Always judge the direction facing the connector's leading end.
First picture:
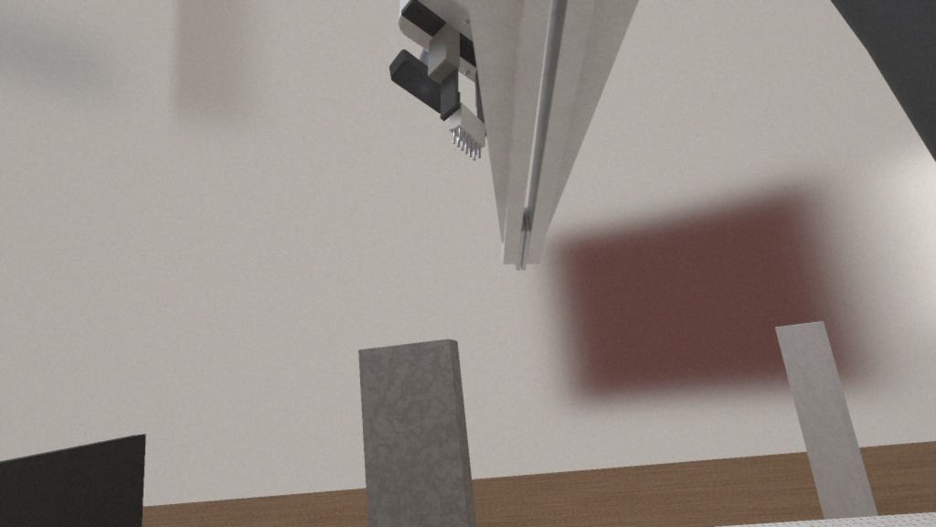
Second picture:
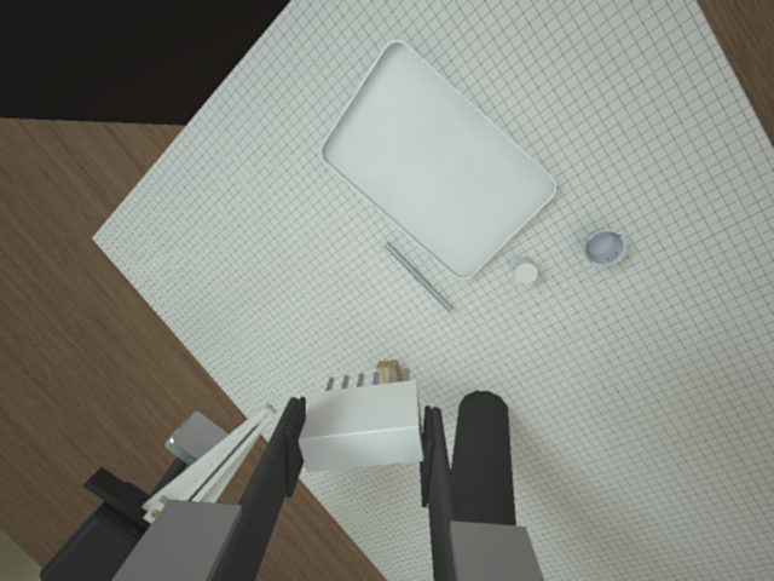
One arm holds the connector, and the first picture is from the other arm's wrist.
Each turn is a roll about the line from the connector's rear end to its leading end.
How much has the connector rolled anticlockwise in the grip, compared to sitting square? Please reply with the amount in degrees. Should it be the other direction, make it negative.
-12
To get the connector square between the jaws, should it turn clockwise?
No
